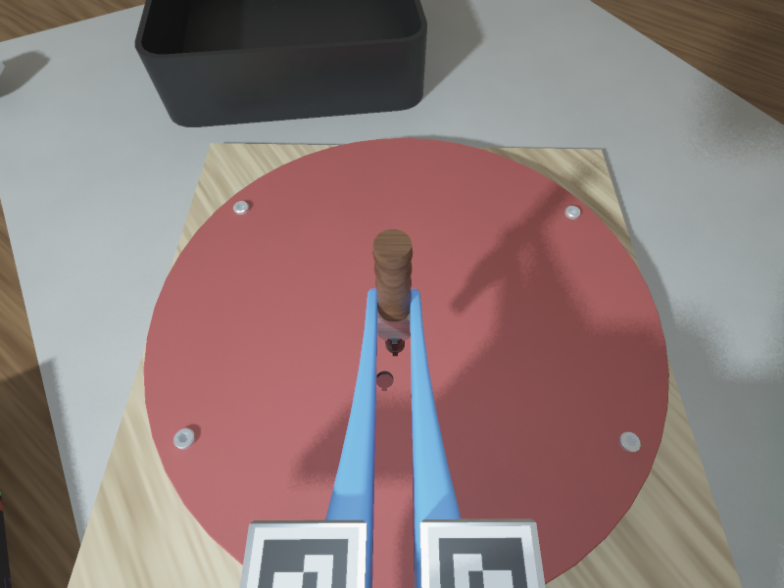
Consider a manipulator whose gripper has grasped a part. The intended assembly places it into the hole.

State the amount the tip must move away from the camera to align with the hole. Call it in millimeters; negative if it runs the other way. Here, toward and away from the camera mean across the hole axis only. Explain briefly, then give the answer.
Tip at (395, 344), hole at (384, 379)
Gap along the axis ≈ 19.7 mm
Pushed straight in, it lands at (394, 372)
Its miss has a component of 6.5 px away from the camera
Scale that way ≈ 3.27 px/mm
Offset = 6.5 / 3.27 = 2.0 mm
Final answer: -2.0
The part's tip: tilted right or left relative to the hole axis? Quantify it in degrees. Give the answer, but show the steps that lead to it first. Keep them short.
Tip at (395, 344)
30 mm back along its center line: (393, 282)
If it were straight, that would be at (395, 282)
The difference has a component of 2.2 px left
At about 5.01 px/mm, that's 2.2 / 5.01 = 0.4 mm
Its top leans asin(0.4 / 30) = 1° that way, so its tip points right
Final answer: right, 1°
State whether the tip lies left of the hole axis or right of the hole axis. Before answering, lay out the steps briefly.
Tip at (395, 344), hole at (384, 379)
Gap along the axis ≈ 19.7 mm
Pushed straight in, it lands at (394, 372)
Its miss has a component of 10.4 px right
Scale that way ≈ 3.43 px/mm
Offset = 10.4 / 3.43 = 3.0 mm
Final answer: right
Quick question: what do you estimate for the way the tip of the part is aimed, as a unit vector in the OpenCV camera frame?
[0.00, 0.52, 0.86]
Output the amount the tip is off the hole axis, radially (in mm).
3.6 mm
